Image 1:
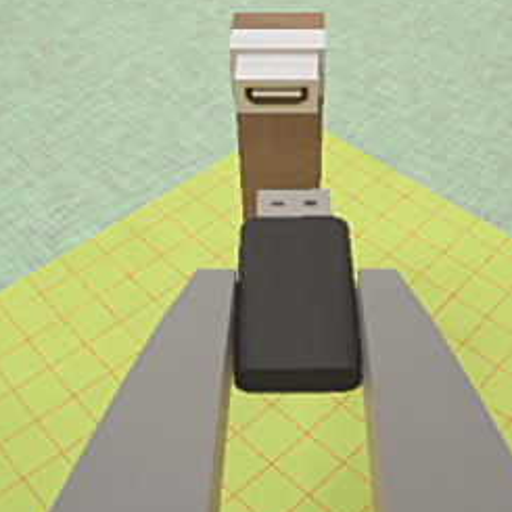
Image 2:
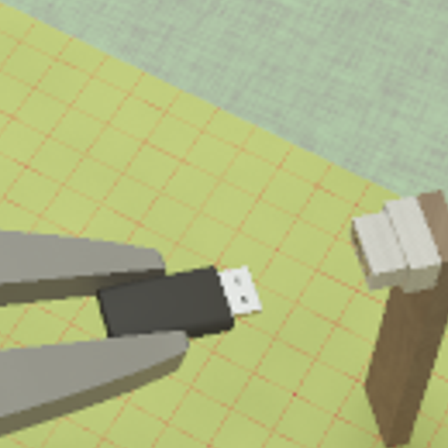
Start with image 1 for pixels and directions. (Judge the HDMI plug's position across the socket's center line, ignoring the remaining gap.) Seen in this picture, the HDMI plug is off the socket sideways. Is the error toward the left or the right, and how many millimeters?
Toward the right, 4.1 mm
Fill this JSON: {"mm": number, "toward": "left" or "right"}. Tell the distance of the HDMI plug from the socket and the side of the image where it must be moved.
{"mm": 4.1, "toward": "left"}
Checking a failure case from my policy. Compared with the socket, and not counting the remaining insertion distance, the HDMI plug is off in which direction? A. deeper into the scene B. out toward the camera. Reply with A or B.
A
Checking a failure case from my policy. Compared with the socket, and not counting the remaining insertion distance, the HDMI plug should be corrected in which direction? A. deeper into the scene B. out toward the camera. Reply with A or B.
B
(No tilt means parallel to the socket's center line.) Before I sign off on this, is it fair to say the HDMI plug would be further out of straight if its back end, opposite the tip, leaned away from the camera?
No
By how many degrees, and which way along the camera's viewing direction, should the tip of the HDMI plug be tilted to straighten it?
3° toward the camera
